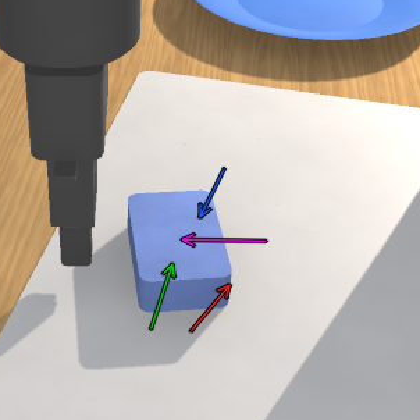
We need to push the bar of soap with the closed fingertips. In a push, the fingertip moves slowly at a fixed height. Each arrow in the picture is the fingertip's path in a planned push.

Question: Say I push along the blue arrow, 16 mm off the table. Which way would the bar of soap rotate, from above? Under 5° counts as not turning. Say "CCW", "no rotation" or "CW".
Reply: no rotation
